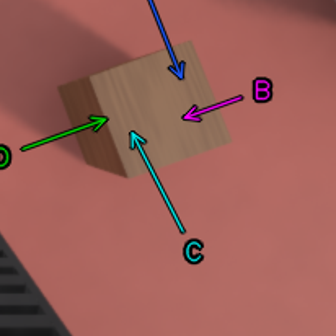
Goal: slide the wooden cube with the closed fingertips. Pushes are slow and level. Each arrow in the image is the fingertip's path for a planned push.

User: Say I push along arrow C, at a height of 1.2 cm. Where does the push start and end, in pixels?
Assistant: From [183, 231] to [132, 133]

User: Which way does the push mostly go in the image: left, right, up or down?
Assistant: up

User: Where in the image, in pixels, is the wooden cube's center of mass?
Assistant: [132, 110]

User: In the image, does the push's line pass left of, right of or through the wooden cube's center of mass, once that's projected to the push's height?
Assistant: Through it

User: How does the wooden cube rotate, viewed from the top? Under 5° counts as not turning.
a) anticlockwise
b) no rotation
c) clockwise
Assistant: b
